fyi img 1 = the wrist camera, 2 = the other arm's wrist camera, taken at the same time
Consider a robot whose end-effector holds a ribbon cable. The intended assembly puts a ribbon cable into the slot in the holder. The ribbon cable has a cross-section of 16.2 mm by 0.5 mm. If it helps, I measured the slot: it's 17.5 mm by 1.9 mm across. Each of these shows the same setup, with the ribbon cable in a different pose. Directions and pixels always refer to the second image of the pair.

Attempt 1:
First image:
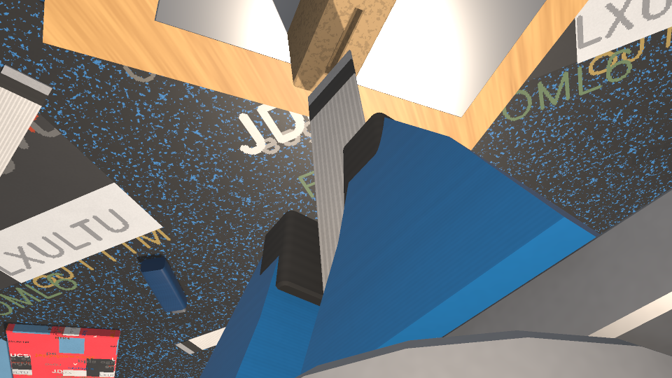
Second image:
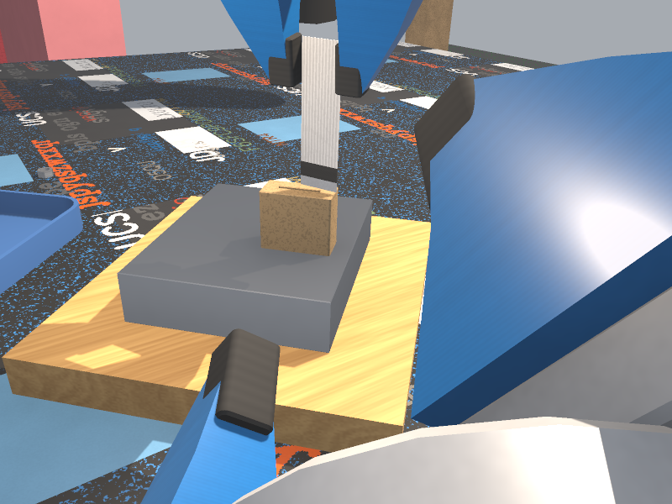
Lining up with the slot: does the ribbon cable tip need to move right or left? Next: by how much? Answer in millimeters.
Left, 7.8 mm
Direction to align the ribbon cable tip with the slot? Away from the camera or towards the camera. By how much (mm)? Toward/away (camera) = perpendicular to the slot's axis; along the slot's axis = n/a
Away, 2.3 mm
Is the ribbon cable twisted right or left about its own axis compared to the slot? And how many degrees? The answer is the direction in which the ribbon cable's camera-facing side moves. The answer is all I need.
Left, 14.8°
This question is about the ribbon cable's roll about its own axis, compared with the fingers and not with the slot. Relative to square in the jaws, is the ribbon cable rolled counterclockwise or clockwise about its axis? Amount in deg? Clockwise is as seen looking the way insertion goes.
Clockwise, 3.7°

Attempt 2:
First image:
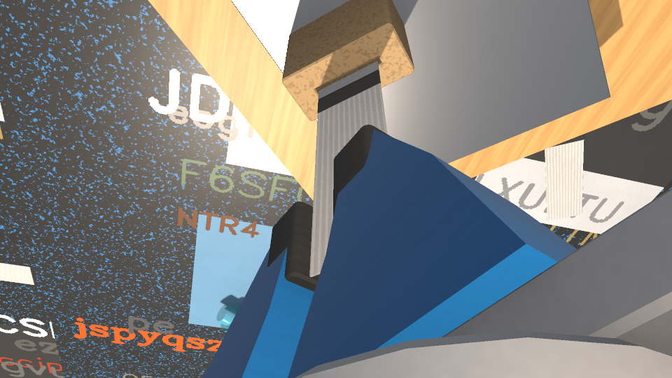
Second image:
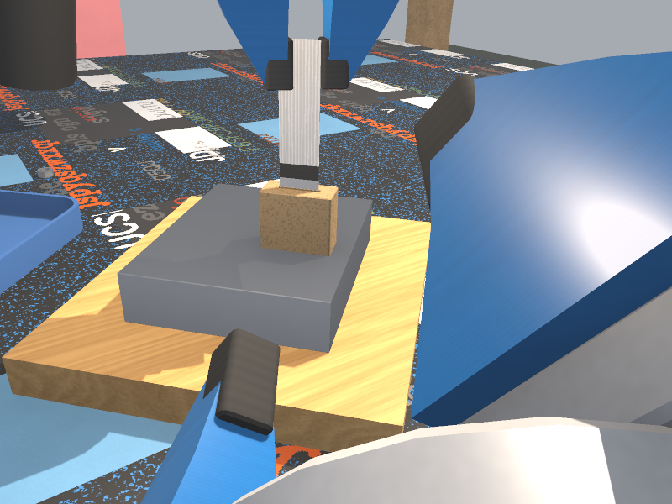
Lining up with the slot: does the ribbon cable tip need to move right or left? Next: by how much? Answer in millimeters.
0.0 mm
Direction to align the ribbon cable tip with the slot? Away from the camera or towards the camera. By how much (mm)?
0.0 mm
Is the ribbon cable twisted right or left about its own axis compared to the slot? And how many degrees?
0.0°
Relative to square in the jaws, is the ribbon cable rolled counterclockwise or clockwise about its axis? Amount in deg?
Clockwise, 25.3°
